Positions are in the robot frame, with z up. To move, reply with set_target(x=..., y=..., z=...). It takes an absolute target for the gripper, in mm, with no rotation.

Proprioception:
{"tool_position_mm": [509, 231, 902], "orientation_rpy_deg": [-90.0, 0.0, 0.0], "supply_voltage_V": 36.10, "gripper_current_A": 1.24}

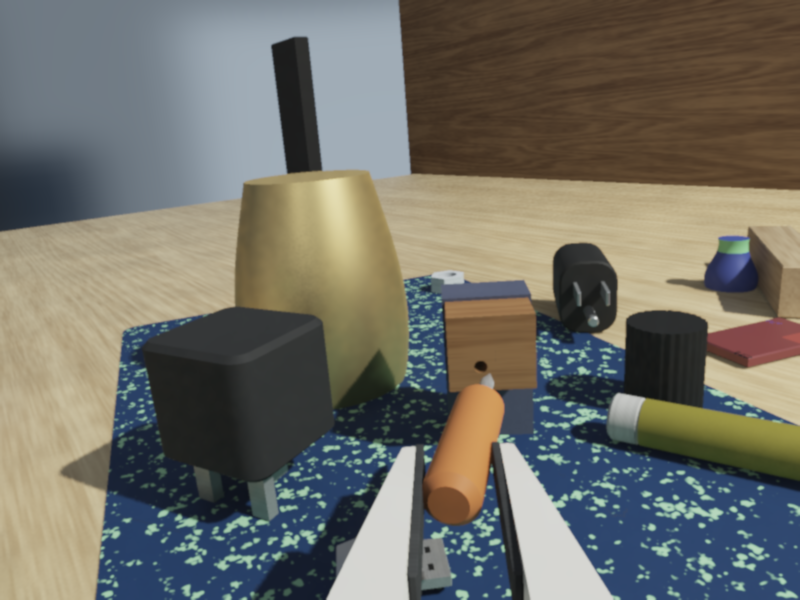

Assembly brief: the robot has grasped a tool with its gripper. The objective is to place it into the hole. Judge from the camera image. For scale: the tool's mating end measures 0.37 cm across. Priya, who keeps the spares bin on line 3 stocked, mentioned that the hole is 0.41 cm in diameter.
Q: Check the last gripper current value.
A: 1.24 A
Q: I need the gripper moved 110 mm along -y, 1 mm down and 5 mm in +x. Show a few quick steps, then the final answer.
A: Now at [509, 231, 902]
Move by [5, -110, -1]
x: 509 + 5 = 514
y: 231 - 110 = 121
z: 902 - 1 = 901
=> set_target(x=514, y=121, z=901)
